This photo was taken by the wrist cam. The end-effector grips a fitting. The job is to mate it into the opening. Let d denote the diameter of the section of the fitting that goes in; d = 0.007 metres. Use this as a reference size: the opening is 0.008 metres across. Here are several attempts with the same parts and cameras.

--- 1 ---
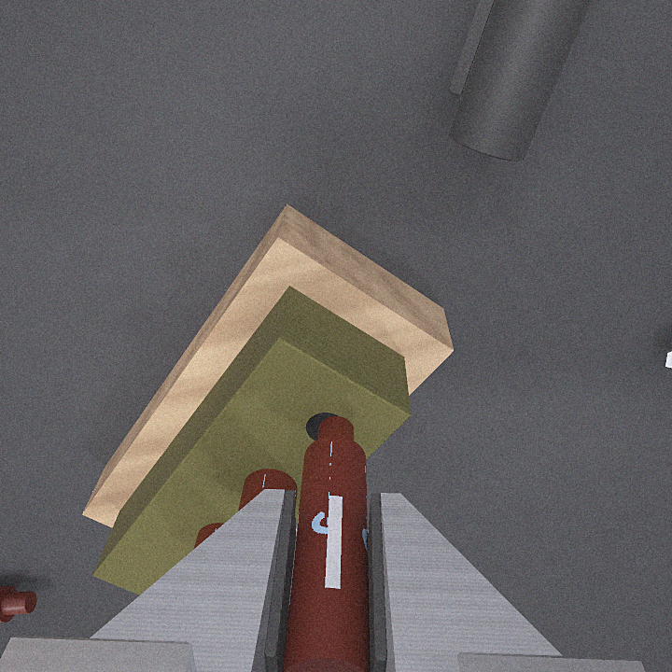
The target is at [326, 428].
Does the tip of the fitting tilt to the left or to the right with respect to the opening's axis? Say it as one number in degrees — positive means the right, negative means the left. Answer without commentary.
0
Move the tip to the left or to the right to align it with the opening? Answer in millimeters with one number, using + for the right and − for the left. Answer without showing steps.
-2.0
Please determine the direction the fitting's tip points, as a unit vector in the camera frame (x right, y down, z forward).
[0.03, -0.54, 0.84]

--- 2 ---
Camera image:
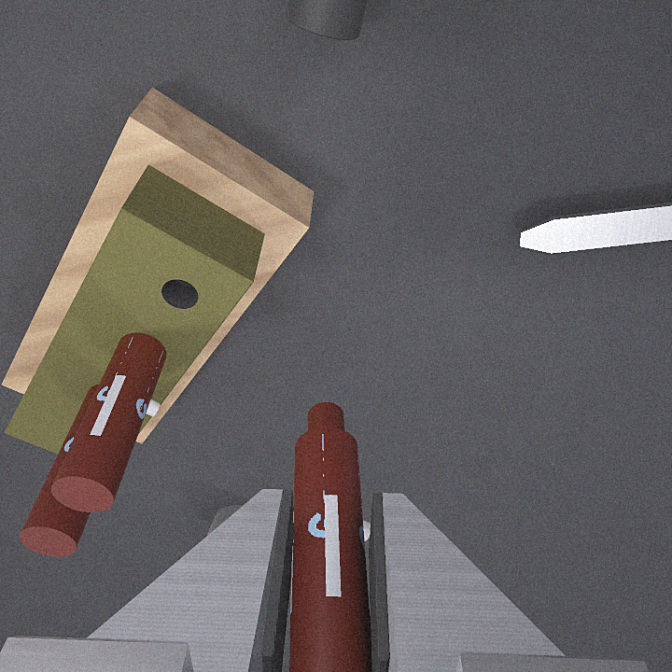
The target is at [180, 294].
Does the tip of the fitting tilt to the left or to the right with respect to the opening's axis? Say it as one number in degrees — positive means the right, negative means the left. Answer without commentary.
-4
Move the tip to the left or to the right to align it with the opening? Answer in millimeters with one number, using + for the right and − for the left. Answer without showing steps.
-33.9
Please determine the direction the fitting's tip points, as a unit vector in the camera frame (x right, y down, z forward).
[-0.03, -0.65, 0.76]

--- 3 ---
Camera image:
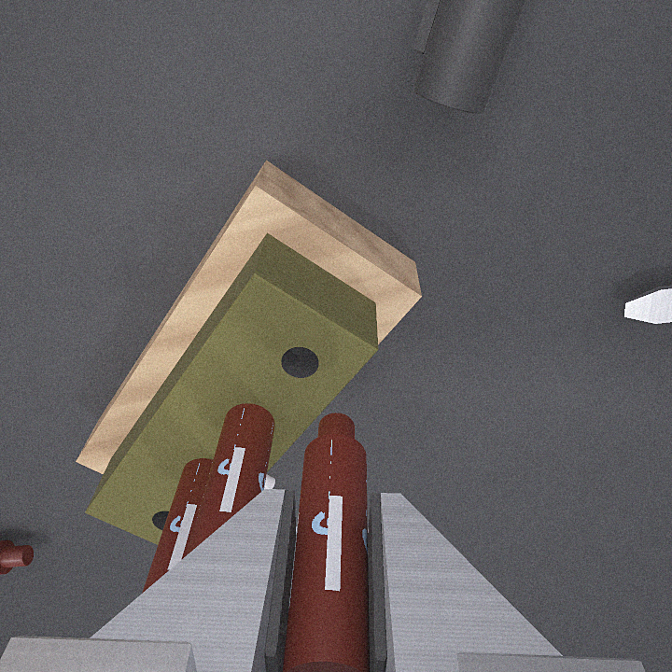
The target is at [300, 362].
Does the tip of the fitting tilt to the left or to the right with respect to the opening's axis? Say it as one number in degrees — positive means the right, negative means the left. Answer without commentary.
0
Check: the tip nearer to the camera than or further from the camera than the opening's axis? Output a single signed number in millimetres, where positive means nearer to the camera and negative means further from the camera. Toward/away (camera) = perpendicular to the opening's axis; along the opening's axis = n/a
-4.0
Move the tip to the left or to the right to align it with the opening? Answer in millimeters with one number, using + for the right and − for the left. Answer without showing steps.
-8.5
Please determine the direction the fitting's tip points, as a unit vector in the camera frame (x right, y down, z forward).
[0.03, -0.57, 0.82]

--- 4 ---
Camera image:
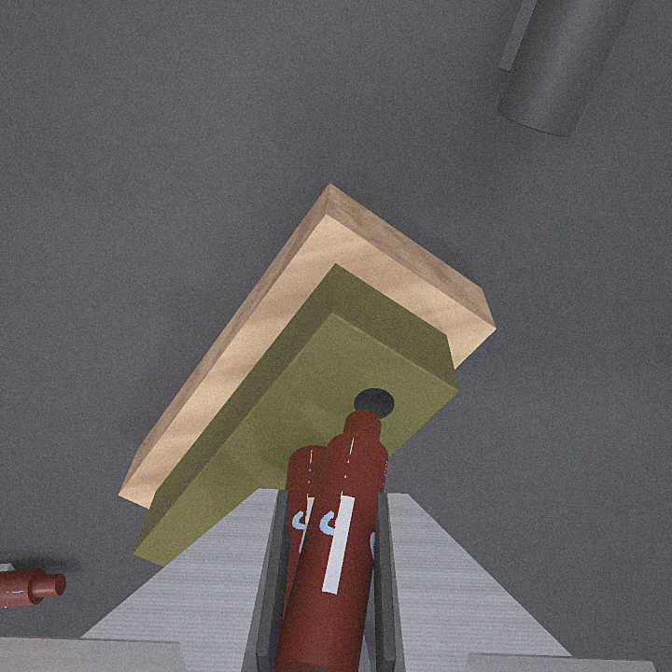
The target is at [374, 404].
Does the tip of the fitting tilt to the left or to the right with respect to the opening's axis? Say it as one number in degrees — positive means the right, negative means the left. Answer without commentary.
9
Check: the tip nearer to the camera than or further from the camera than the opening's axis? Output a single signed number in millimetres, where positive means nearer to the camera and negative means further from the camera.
-1.6
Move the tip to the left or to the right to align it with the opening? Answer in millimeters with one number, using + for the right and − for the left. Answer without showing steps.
2.1
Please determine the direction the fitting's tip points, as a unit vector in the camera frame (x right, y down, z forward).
[0.18, -0.59, 0.79]

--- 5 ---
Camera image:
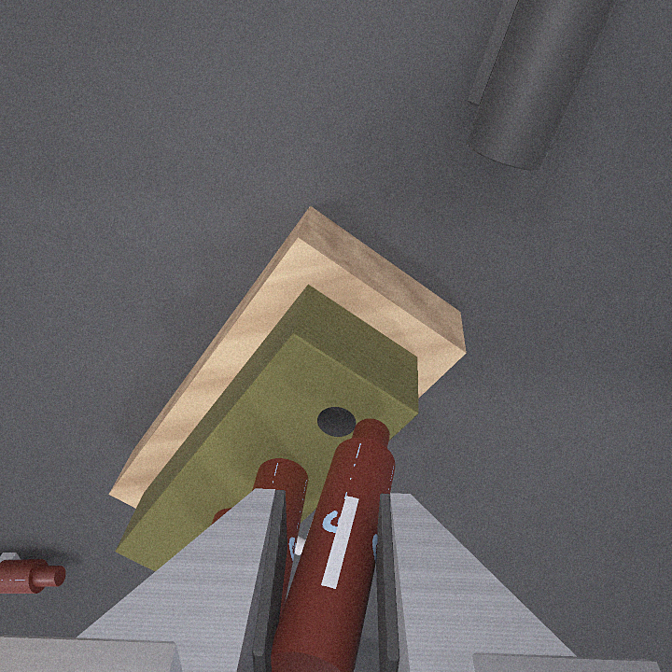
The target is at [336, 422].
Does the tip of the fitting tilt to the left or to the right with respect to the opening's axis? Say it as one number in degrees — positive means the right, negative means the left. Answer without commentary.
7
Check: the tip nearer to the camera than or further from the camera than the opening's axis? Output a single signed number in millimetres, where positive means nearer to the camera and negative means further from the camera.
2.7
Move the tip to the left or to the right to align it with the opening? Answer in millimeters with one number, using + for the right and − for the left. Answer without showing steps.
-7.3
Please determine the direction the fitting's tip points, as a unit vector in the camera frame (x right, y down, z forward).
[0.22, -0.52, 0.82]

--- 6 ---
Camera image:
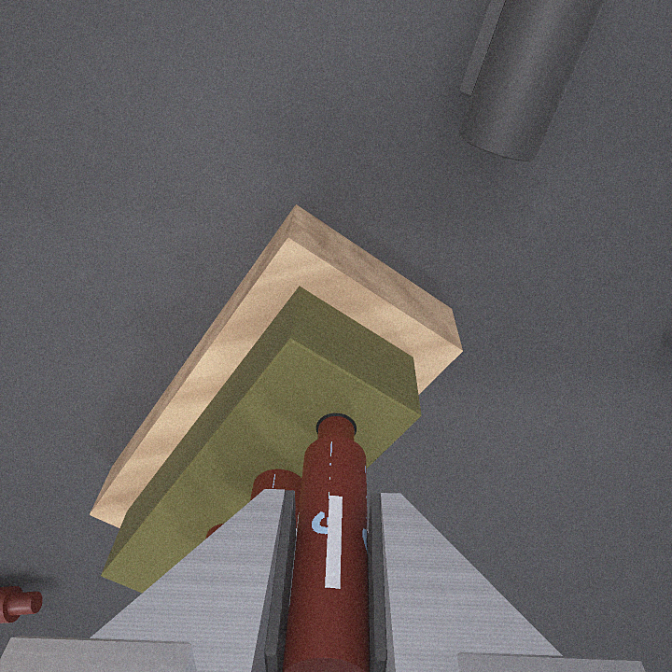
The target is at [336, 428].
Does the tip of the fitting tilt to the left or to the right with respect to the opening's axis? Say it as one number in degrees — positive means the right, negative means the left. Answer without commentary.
0
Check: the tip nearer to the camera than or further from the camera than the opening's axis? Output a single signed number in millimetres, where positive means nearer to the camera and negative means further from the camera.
0.0
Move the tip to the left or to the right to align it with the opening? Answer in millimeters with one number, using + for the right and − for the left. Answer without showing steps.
0.0
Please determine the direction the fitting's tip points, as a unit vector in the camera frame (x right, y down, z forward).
[0.03, -0.54, 0.84]

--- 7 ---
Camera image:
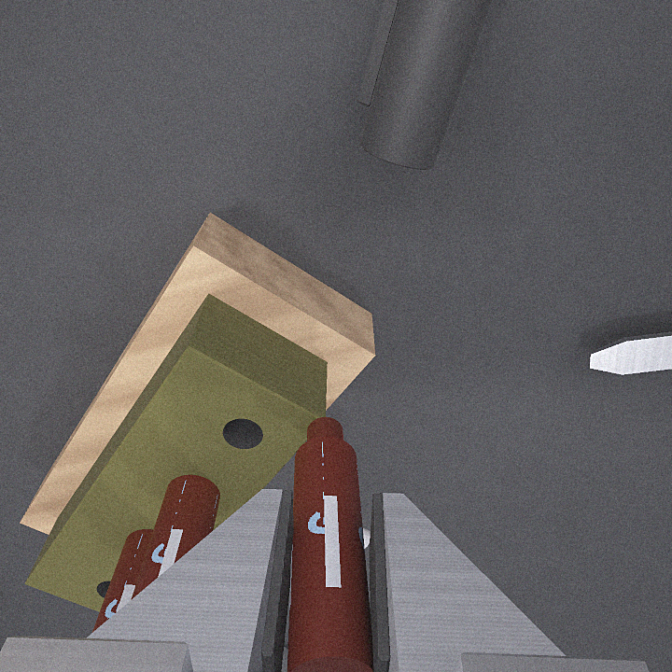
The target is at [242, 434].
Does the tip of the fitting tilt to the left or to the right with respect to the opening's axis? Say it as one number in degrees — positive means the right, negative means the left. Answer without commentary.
-2
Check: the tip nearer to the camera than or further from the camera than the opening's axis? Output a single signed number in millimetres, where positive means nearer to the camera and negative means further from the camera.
3.9
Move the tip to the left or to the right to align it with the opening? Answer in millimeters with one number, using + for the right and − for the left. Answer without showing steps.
-15.9
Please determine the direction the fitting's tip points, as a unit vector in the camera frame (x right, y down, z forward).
[-0.03, -0.53, 0.85]

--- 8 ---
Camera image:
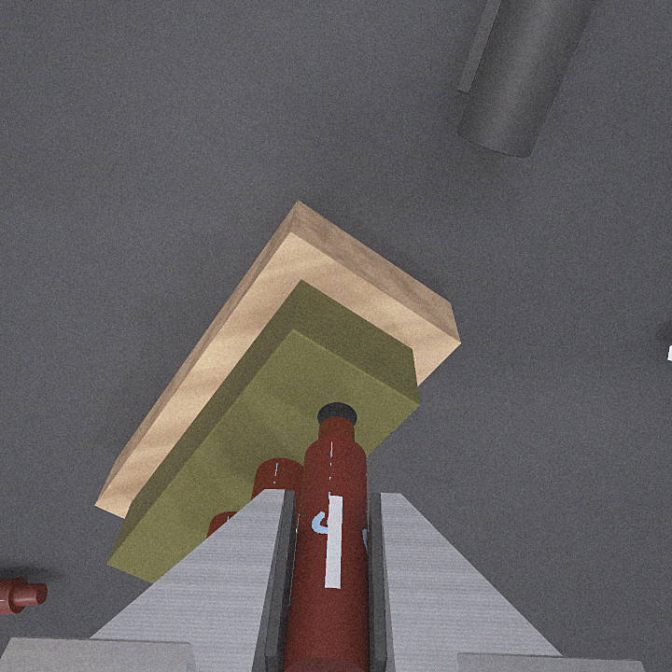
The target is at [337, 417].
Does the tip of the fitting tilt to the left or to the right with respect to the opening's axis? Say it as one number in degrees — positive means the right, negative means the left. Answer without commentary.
0
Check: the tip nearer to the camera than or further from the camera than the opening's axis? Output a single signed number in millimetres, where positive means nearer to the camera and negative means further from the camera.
0.2
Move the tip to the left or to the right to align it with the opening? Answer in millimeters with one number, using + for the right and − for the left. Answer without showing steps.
0.0
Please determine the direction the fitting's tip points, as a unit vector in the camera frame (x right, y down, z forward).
[0.03, -0.54, 0.84]
